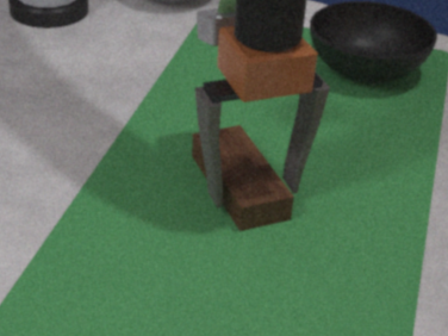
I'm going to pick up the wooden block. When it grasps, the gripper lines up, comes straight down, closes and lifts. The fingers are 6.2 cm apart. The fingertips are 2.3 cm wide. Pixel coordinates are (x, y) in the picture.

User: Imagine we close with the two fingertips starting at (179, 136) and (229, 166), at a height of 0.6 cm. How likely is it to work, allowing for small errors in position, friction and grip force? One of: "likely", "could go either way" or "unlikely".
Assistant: unlikely
